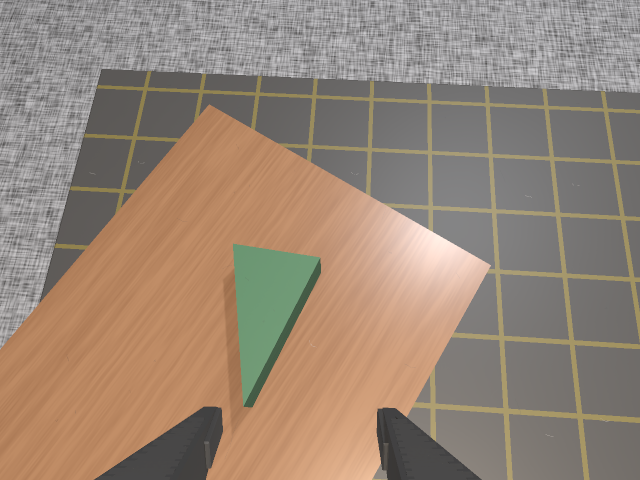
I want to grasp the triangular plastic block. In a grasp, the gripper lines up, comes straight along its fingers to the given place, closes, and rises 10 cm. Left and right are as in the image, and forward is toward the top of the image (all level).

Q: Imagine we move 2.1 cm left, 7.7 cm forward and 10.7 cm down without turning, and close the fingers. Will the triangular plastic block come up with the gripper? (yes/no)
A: yes

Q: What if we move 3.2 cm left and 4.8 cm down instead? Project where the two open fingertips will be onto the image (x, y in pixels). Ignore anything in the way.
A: [173, 418] and [294, 419]

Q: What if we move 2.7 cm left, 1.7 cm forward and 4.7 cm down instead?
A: [186, 378] and [305, 379]

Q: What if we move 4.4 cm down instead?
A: [243, 418] and [367, 419]

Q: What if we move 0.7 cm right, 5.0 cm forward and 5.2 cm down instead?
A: [266, 308] and [377, 308]

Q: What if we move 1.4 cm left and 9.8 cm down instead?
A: [233, 418] and [333, 418]

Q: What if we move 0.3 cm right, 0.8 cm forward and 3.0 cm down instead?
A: [246, 399] and [376, 400]

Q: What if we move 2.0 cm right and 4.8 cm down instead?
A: [290, 418] and [412, 419]

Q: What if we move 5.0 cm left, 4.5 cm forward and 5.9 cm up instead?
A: [4, 241] and [202, 241]
